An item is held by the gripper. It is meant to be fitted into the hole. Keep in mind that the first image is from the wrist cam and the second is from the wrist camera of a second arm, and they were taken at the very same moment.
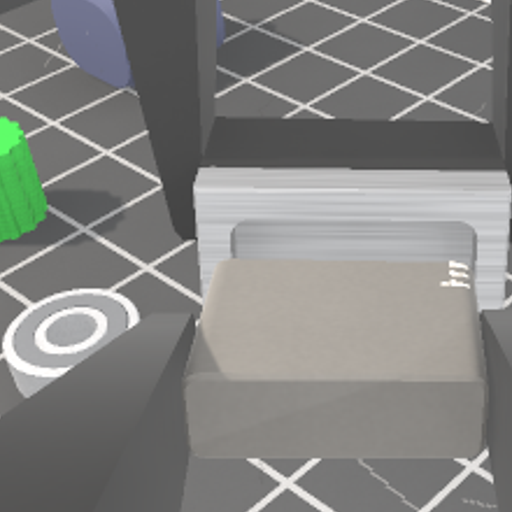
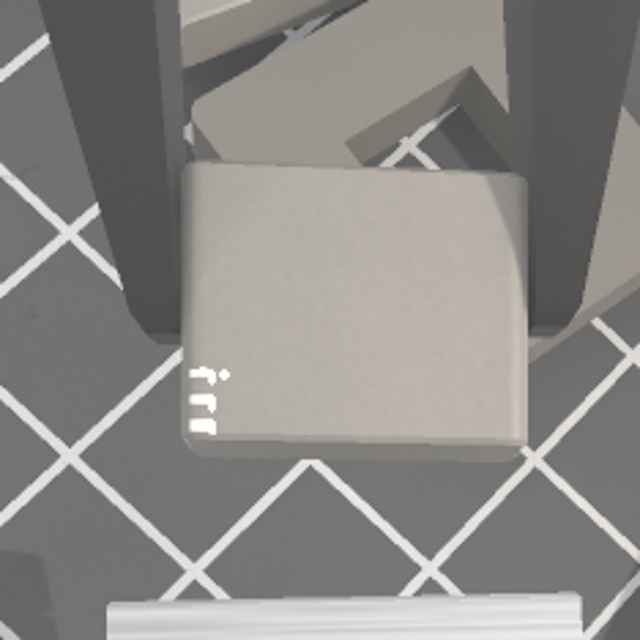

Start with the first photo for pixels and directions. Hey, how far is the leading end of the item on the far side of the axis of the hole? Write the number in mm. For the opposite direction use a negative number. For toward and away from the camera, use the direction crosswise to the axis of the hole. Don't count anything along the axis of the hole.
-2.0

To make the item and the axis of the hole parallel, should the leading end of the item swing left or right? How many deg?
Left, 1°

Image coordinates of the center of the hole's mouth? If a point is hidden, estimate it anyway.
(355,261)

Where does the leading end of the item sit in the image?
(345,297)

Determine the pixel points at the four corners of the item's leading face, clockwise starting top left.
(217,260), (470,264), (466,332), (222,330)

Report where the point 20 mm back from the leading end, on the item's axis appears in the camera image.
(337,406)

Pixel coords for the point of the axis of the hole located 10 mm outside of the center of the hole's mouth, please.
(355,303)

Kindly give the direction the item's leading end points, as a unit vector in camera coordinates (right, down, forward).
[-0.07, -0.51, 0.86]

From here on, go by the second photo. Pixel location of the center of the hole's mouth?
(348,600)

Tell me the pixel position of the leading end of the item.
(356,451)

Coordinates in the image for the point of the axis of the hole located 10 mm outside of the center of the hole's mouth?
(345,482)

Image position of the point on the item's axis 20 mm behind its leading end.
(357,212)

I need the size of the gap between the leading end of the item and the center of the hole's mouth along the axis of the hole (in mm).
12.4 mm

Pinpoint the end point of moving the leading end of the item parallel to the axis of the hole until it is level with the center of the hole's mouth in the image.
(360,599)

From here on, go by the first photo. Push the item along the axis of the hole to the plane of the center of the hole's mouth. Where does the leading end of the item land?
(346,246)
